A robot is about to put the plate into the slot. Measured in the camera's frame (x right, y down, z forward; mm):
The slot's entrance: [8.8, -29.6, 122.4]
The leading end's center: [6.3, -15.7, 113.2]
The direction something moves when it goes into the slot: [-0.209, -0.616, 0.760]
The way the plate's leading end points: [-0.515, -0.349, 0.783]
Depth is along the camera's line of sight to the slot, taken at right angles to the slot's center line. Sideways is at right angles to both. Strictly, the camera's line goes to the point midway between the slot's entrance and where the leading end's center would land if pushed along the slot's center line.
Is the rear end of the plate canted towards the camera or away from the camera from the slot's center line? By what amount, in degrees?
towards, 3 degrees
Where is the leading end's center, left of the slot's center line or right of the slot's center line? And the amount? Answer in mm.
left, 7.4 mm
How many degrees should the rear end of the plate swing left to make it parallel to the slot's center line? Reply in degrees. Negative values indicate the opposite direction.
23
